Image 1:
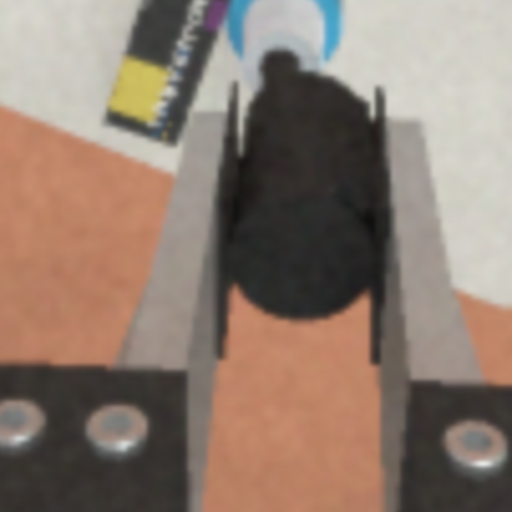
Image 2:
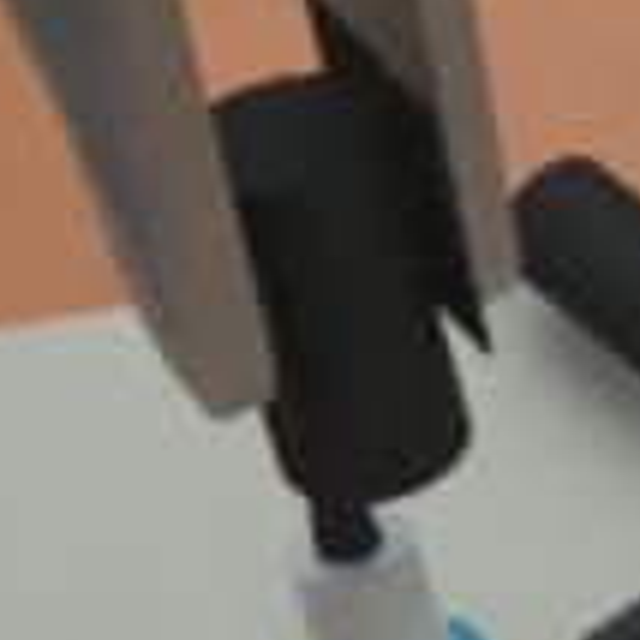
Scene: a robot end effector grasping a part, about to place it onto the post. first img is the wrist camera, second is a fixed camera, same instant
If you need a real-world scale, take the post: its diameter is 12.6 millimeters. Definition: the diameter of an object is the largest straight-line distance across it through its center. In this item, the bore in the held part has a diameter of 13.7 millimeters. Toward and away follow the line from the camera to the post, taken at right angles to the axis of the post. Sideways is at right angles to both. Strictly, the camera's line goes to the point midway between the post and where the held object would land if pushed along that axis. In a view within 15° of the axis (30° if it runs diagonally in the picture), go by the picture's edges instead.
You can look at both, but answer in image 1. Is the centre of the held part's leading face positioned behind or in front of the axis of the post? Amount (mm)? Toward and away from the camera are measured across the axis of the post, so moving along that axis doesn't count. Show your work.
Image 1: leading end at (305, 126), post at (278, 97)
Image 2: leading end at (376, 447), post at (321, 456)
Let g be the gap along the axis, d the offset away from image 1's camera, and s the offset to the right in image 1
s ≈ 3.9 mm
In image 1 it looks 3.7 mm out along the axis: 0.43 g + 0.9 d - 0.02 s = 3.7
In image 2 it looks -0.5 mm out along the axis: 0.8 g - 0.58 d + 0.15 s = -0.5
Solving: g = 1.3 mm, d = 3.6 mm
=> 3.6 mm behind

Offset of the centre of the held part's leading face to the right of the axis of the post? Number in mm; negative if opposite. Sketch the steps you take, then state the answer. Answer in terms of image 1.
Leading end at (305, 126), post at (278, 97)
Gap along the axis ≈ 1.2 mm
Pushed straight on, it lands at (305, 123)
Its miss has a component of 28.7 px to the right
Scale that way ≈ 7.26 px/mm
Offset = 28.7 / 7.26 = 4.0 mm
=> 4.0

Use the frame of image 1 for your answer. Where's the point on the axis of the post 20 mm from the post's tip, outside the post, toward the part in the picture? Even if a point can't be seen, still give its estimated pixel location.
(272, 167)

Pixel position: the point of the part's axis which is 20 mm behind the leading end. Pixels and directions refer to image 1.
(303, 199)

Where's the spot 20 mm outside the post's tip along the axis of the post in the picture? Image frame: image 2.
(264, 277)

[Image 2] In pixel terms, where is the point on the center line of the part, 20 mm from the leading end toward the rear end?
(321, 267)

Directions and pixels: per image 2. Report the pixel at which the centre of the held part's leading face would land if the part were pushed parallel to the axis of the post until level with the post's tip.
(379, 457)

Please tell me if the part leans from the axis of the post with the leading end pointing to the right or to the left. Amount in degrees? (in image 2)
0°

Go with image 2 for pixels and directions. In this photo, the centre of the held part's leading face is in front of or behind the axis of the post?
In front

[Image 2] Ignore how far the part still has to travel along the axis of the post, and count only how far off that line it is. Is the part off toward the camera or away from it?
toward
